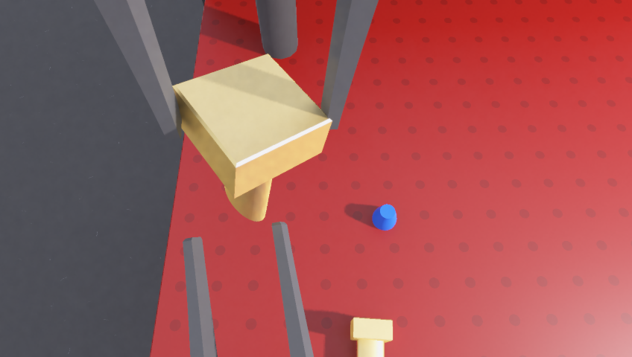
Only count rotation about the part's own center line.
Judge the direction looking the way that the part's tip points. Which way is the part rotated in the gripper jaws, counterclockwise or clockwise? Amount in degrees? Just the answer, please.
Counterclockwise, 31°

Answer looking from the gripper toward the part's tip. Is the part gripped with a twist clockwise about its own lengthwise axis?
No
